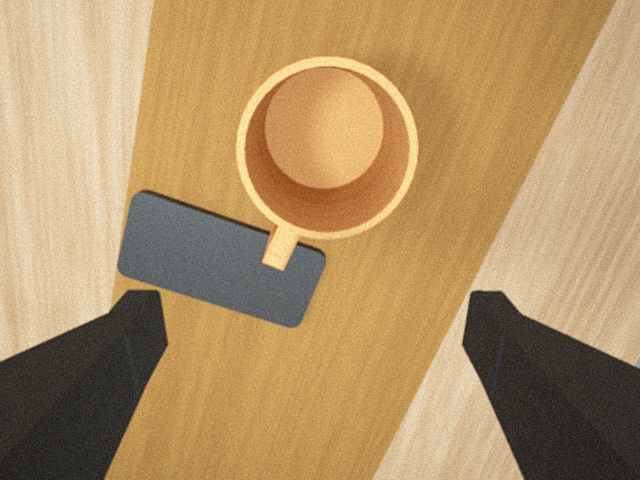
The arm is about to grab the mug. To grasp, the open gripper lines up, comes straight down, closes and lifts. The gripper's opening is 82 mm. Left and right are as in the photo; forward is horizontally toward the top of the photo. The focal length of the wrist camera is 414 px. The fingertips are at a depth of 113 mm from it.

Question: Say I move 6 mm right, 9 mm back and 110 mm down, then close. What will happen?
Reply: It's held firmly, and lifts cleanly.

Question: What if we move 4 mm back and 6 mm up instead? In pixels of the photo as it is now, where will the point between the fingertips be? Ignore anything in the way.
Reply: (315, 342)

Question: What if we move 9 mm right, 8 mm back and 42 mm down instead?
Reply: (341, 275)
